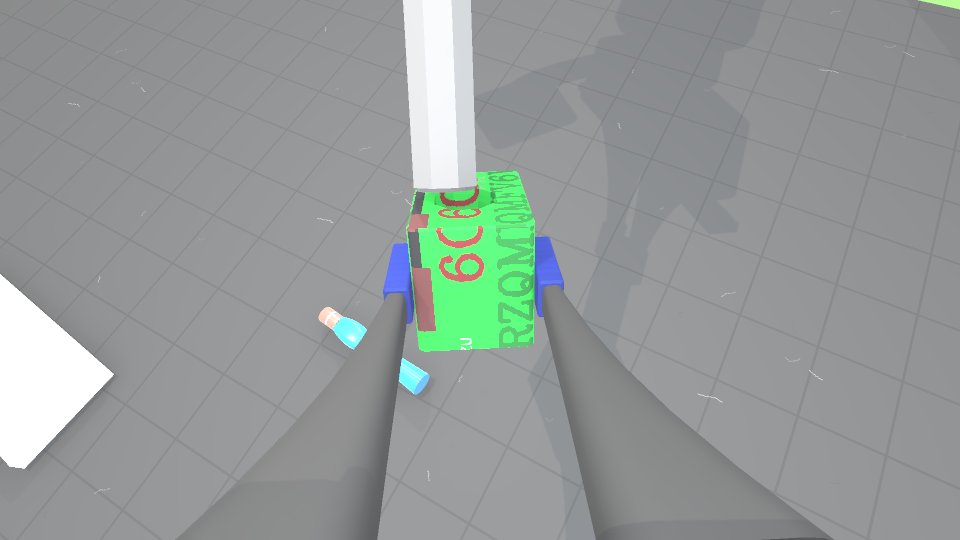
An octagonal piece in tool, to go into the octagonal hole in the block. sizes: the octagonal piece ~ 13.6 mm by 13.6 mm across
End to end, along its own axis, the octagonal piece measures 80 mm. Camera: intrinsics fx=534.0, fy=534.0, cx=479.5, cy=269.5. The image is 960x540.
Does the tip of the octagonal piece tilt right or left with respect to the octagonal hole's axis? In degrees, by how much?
Left, 1 degree

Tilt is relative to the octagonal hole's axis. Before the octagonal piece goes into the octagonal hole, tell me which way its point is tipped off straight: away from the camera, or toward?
Toward

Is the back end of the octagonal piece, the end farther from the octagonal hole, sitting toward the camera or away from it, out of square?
Away from it
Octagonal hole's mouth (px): [465, 198]
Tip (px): [445, 190]
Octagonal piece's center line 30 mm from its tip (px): [439, 46]
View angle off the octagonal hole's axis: 71 degrees
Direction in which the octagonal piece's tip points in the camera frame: [0.03, 0.97, 0.23]
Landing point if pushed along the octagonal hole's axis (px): [446, 199]
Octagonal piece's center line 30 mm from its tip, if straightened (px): [435, 44]
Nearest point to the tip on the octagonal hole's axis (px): [465, 189]
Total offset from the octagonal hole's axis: 4 mm
